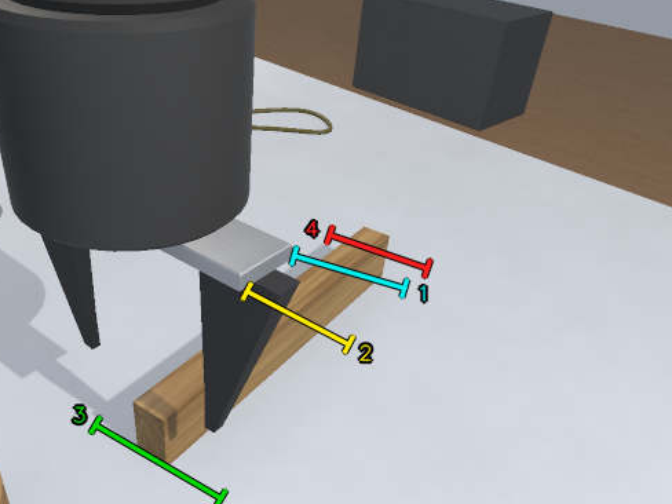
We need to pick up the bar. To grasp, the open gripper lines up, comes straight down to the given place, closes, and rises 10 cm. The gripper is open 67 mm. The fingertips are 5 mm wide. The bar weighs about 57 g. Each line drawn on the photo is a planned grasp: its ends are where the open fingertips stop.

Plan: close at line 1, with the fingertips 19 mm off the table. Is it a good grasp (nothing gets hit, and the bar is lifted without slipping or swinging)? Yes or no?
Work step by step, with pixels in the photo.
Open fingertips: (294, 255) and (404, 288)
Way in: clear.
The fingers overlap it by 10 mm from their tips.
Width at the pads: 17 mm
Once gripped, the pads press on it about 10° from head-on.
Weight: about 57 g
Center of mass: (282, 326), 60 mm horizontally from the middle of where it's gripped
The pads can hold that.
Answer: Yes
